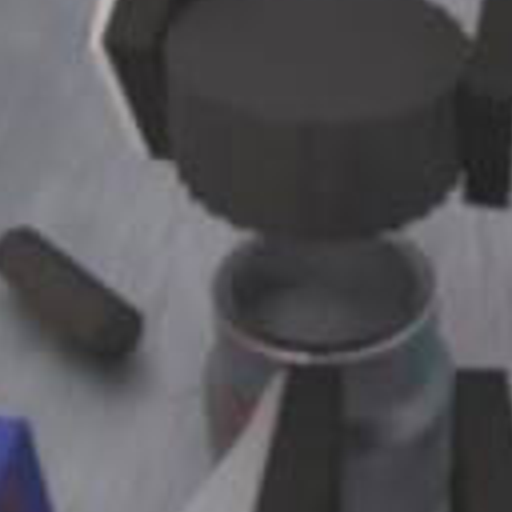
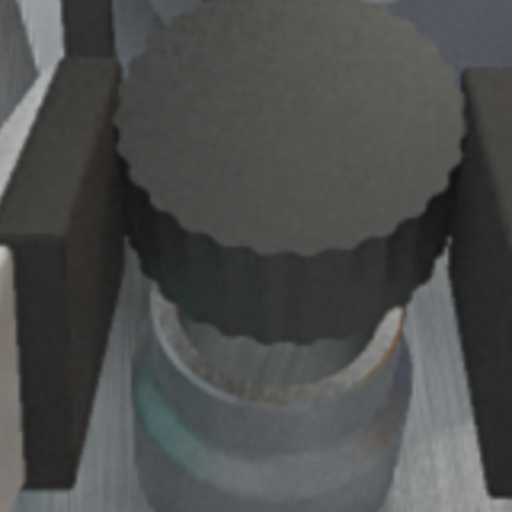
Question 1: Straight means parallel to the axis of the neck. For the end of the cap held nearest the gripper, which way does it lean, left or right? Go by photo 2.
left
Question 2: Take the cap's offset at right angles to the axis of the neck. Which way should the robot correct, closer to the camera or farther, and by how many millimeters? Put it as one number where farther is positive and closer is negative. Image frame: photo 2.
+1 mm
